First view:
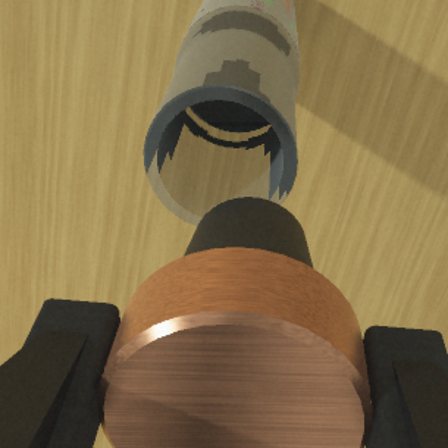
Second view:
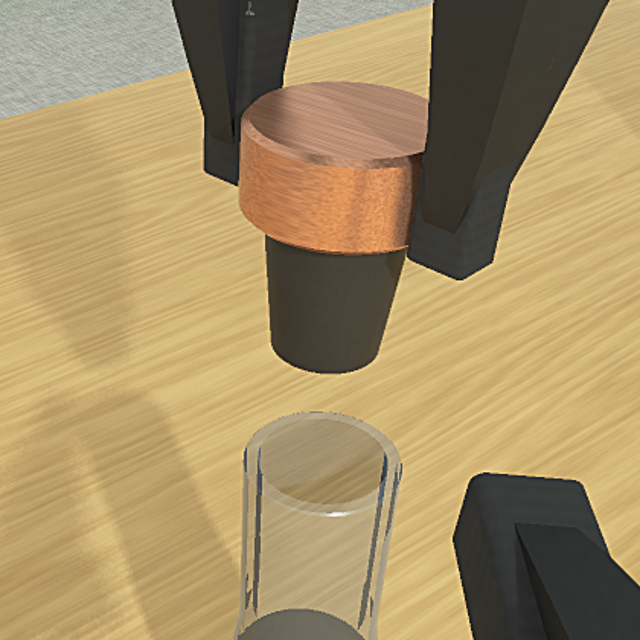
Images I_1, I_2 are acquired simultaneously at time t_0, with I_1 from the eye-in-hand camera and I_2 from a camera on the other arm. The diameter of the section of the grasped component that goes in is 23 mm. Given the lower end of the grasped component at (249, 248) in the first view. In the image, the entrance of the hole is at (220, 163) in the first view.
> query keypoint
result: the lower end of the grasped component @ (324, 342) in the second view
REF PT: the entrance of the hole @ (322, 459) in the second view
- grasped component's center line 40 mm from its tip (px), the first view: (232, 426)
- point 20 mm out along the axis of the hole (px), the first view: (210, 212)
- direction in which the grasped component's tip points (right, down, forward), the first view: [0.07, -0.59, 0.80]
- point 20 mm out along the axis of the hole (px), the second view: (330, 369)
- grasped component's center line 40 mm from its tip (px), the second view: (349, 118)
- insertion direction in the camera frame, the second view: [0.01, 0.77, 0.64]
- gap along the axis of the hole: 18.9 mm
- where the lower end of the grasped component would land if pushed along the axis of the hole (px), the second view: (317, 426)
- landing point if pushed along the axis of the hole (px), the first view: (253, 198)
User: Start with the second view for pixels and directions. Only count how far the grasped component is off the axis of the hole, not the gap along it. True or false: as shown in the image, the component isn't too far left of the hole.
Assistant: False
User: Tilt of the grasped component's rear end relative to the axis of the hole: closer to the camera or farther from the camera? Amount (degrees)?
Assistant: farther, 1°
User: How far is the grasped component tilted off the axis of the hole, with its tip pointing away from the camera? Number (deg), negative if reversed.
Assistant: -1
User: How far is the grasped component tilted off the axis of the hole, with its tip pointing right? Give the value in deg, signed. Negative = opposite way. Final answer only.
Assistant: -1
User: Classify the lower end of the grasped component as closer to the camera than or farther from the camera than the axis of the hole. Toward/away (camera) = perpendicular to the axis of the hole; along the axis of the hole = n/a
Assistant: farther
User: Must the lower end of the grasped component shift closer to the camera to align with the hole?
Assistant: yes
